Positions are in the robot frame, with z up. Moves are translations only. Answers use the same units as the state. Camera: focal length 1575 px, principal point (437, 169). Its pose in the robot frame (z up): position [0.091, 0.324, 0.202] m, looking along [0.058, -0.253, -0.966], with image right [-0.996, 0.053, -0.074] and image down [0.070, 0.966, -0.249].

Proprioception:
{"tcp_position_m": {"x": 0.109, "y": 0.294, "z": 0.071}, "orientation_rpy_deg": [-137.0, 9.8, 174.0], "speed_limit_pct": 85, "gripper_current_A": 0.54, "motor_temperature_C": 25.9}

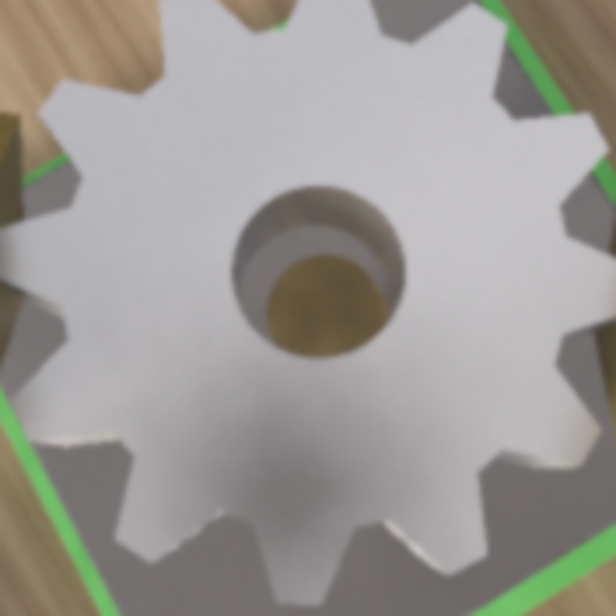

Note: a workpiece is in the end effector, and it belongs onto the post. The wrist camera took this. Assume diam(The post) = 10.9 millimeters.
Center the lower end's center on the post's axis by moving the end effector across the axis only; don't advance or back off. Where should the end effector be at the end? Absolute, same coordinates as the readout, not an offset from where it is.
{"x": 0.109, "y": 0.294, "z": 0.071}
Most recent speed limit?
85%
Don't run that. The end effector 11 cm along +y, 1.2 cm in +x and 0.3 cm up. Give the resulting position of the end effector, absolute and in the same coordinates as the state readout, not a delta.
{"x": 0.121, "y": 0.404, "z": 0.074}
